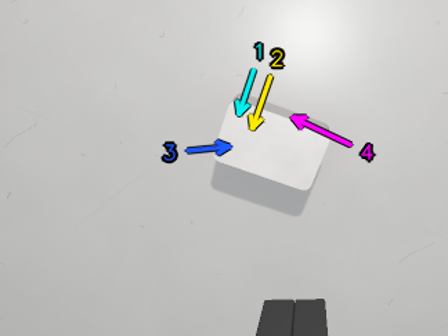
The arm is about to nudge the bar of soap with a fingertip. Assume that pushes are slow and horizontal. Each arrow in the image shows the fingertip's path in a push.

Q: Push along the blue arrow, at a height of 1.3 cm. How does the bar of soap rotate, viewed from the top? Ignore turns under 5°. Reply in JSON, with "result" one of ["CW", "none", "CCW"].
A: {"result": "none"}
